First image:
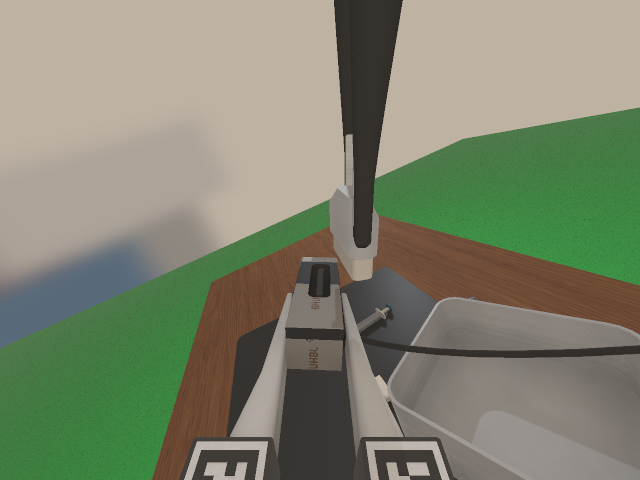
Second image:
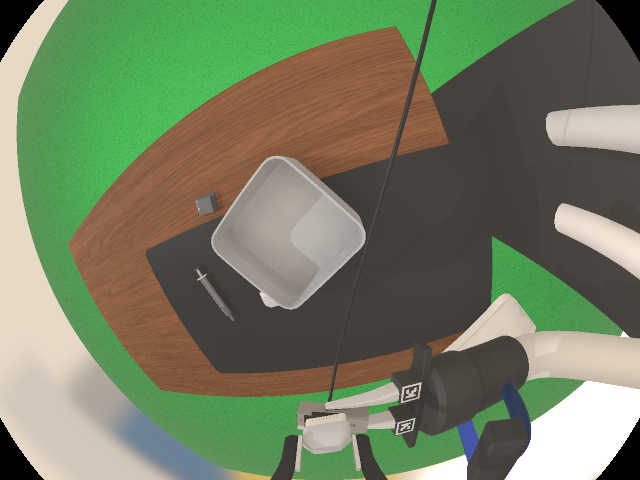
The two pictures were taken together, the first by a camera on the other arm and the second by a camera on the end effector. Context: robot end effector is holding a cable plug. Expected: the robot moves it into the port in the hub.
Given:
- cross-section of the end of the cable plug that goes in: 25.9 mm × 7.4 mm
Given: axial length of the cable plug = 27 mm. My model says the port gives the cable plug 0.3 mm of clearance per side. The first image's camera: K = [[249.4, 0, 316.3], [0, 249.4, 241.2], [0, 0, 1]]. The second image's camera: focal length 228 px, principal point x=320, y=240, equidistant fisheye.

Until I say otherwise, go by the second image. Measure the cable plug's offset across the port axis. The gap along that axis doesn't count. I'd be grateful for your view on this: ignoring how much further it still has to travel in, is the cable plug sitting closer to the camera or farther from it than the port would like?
closer
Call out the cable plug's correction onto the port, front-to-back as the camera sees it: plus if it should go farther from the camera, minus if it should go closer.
+11.6 mm
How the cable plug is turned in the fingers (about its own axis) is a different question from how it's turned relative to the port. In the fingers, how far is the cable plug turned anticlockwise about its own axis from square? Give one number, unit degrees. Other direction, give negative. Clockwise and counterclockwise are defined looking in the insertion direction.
14
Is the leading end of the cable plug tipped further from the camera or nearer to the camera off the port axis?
nearer
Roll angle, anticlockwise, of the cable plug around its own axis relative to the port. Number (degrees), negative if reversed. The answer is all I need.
14
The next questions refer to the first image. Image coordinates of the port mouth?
x=320, y=278
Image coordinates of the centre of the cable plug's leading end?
x=351, y=261
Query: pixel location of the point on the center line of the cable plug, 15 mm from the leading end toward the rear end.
x=351, y=224
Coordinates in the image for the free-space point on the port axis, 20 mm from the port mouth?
x=320, y=230
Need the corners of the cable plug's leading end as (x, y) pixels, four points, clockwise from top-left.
x=332, y=247, x=349, y=244, x=374, y=278, x=353, y=282
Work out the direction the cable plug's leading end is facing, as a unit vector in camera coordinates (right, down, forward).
[0.05, 0.89, 0.45]
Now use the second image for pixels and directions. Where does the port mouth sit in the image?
x=326, y=423
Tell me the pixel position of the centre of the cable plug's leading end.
x=326, y=419
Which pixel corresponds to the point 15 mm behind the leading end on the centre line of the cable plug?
x=326, y=435
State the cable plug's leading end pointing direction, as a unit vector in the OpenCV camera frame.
[0.00, 0.00, 1.00]
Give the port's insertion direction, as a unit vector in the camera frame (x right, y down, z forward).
[0.11, 0.05, 0.99]
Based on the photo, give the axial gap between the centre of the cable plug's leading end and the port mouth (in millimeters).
8.2 mm
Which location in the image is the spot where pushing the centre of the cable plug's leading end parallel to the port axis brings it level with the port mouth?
x=327, y=412
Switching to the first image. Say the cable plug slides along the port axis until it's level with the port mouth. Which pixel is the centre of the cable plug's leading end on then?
x=349, y=280
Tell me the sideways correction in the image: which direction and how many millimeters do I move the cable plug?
Left, 11.6 mm
